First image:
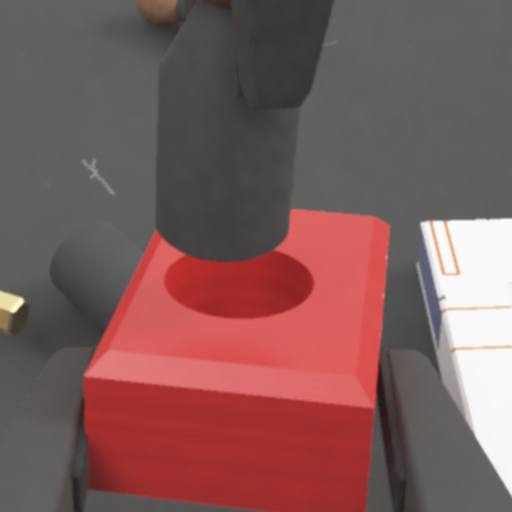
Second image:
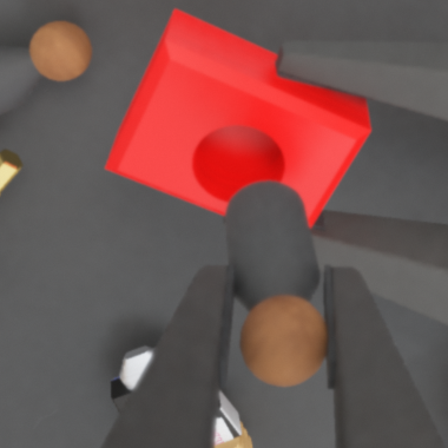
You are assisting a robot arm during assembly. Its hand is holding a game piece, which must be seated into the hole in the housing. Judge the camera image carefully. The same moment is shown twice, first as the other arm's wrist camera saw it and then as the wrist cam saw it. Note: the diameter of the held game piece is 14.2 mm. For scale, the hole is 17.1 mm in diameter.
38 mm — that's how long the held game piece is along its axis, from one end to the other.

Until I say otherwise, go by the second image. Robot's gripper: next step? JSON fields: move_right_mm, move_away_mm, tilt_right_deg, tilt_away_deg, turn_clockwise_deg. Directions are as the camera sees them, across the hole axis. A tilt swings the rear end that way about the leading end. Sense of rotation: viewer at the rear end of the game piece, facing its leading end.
{"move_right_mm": -5.4, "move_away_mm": -3.3, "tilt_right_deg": -7, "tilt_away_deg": 0, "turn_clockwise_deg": 0}
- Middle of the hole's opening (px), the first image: (239, 279)
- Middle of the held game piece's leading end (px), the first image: (222, 226)
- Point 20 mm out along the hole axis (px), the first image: (243, 115)
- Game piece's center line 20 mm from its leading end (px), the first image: (231, 54)
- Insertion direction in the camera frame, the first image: [-0.03, 0.93, 0.36]
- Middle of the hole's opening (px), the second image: (238, 165)
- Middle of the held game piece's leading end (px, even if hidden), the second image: (265, 212)
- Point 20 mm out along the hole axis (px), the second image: (231, 230)
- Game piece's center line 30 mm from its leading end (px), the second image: (283, 332)
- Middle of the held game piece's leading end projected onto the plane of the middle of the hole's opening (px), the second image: (266, 182)
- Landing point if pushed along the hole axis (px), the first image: (220, 306)
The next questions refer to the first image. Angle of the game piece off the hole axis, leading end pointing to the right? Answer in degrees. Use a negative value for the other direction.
-2
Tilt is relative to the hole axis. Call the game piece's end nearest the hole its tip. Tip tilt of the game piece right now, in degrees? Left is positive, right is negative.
+2°
